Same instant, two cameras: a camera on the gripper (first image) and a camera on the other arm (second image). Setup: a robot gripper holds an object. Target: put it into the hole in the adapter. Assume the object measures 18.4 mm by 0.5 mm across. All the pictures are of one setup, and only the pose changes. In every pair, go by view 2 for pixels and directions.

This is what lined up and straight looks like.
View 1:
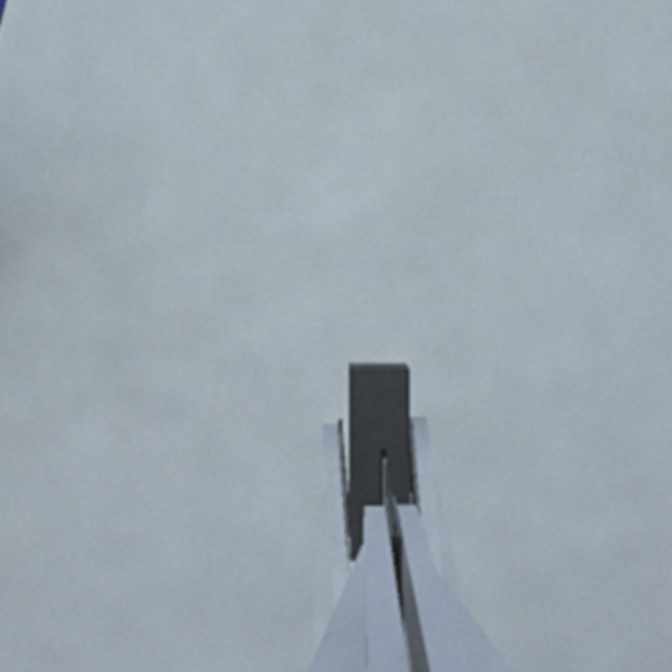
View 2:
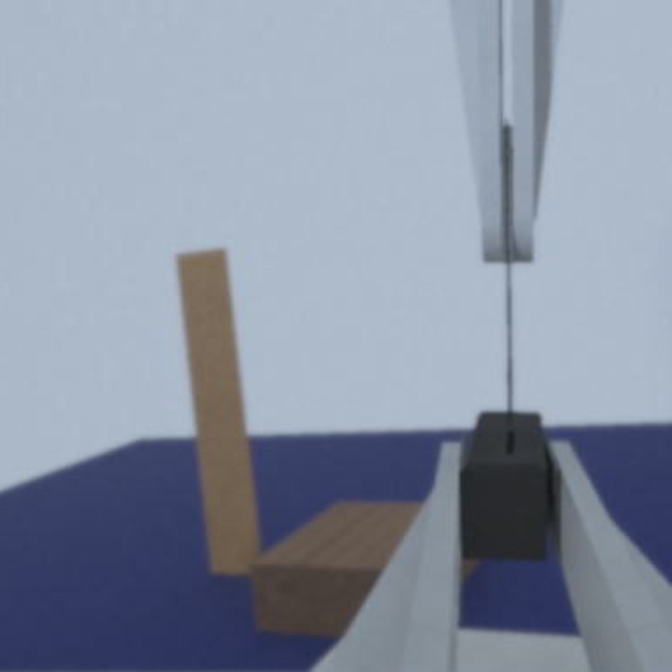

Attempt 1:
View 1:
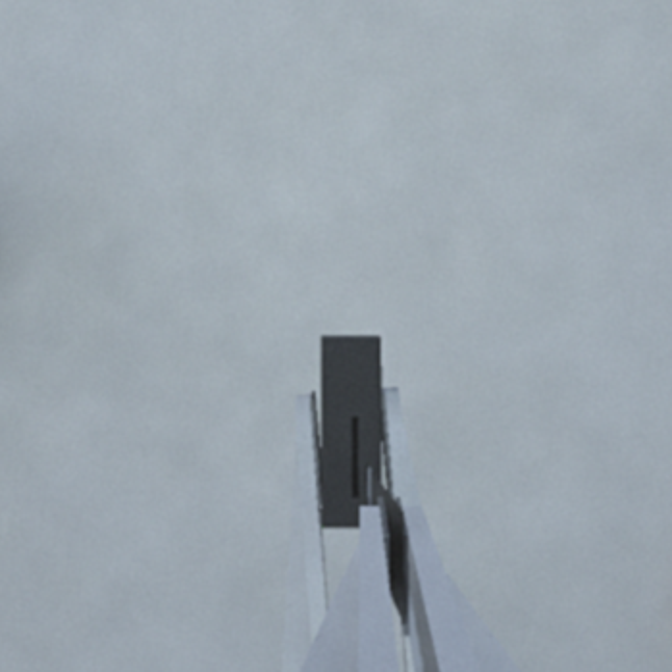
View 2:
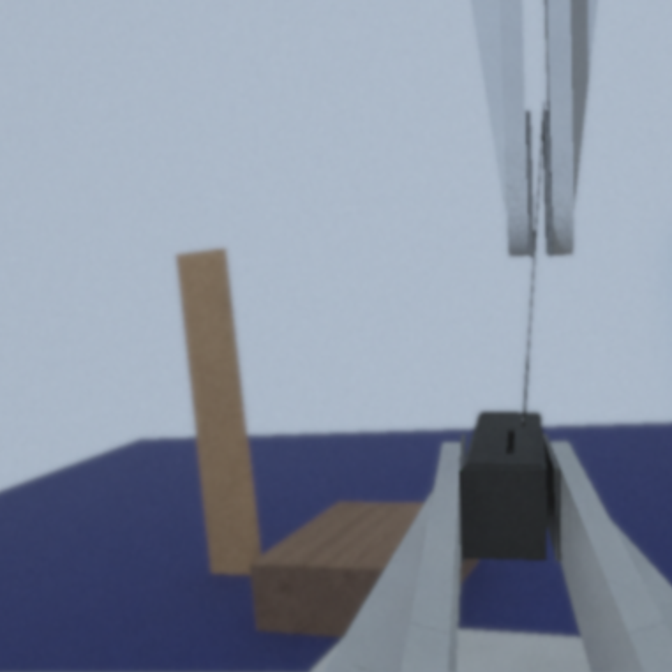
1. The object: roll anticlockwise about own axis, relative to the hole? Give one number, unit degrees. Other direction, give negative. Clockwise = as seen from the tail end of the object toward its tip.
0.0

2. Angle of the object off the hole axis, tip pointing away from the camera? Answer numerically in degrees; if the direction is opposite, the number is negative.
-3.4

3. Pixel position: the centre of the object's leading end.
(523, 419)

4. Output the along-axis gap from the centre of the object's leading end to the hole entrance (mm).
6 mm

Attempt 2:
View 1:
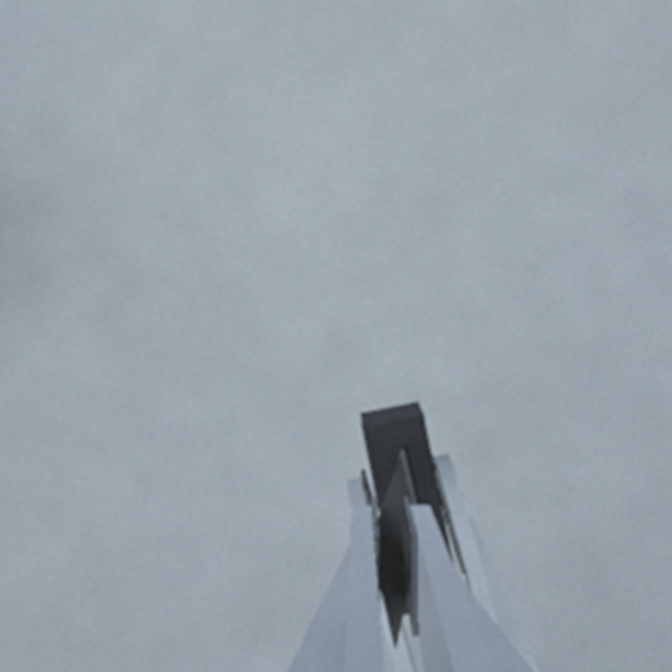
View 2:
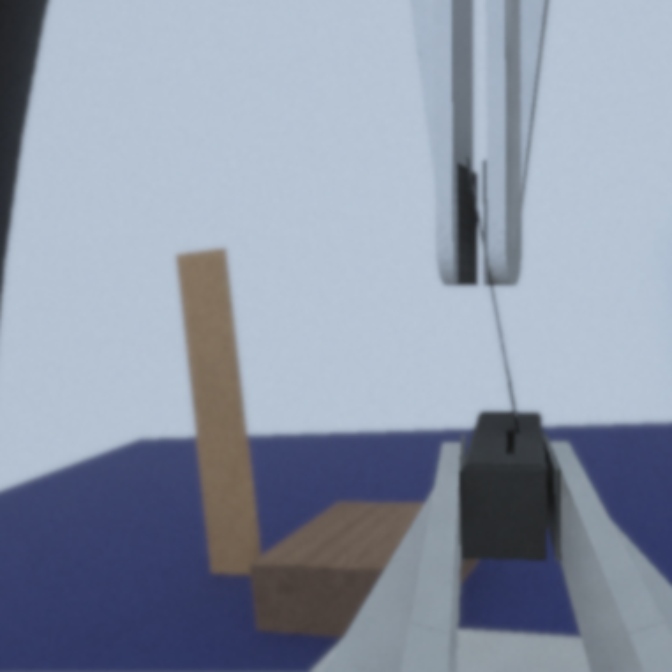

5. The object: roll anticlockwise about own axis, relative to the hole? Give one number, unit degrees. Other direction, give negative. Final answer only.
2.3

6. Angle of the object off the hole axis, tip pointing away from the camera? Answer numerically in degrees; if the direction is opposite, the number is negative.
-0.1

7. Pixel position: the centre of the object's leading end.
(517, 424)

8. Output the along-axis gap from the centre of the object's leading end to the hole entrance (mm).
0 mm

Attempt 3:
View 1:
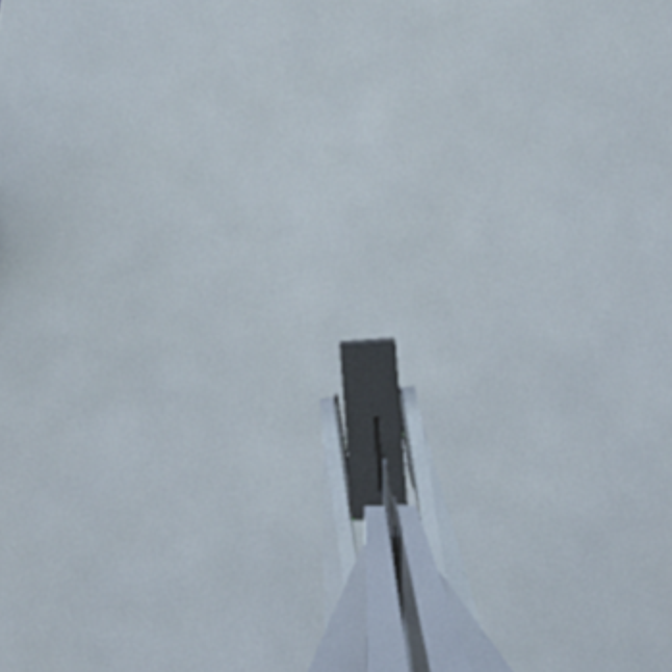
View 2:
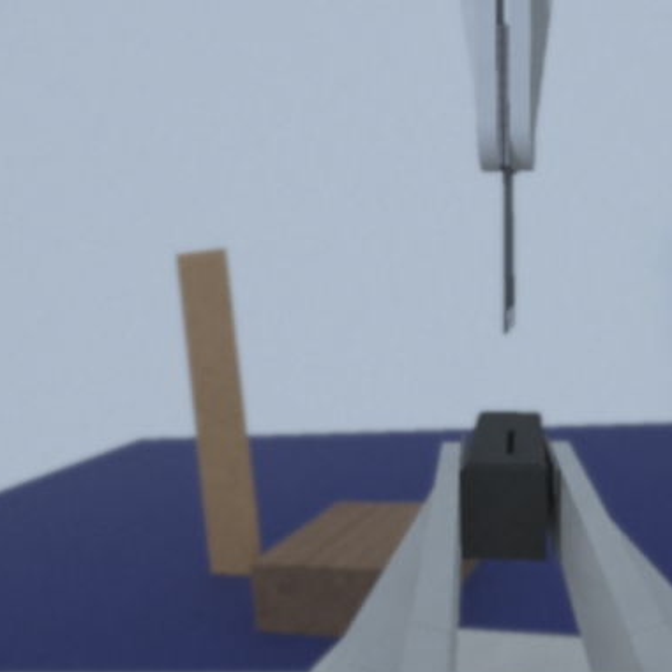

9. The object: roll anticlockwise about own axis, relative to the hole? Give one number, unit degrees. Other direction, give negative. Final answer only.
-3.8

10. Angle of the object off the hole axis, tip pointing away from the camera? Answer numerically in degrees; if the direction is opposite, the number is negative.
0.0

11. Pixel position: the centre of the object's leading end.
(509, 328)

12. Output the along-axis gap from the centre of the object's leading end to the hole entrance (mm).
23 mm
